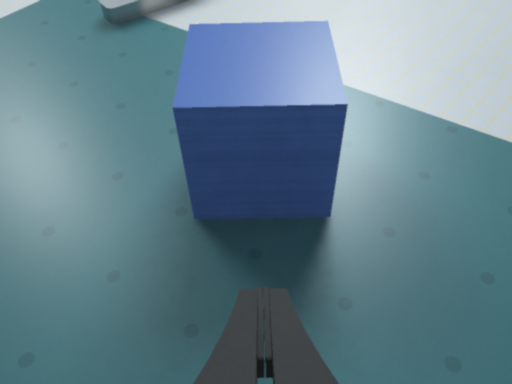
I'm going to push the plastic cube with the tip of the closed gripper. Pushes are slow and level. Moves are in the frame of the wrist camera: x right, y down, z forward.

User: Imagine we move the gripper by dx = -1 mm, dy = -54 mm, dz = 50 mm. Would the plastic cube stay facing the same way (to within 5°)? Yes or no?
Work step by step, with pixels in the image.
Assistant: The push goes from (263, 295) to (258, 124).
In the image, it goes mostly up.
The center of mass is at (260, 120). Projected to the push's height, it's at (260, 115).
The push's line passes through the center of mass.
Pushing up, through the center of mass, slides it with almost no turn.
Answer: Yes

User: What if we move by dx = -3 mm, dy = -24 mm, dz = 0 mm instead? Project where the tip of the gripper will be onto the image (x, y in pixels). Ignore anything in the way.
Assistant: (250, 204)

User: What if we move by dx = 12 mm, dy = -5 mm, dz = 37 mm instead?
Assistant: (296, 257)

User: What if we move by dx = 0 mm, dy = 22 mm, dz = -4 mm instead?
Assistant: (263, 380)

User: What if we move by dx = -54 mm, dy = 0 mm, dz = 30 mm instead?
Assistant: (101, 274)

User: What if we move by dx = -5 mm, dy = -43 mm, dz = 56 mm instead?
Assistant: (248, 153)
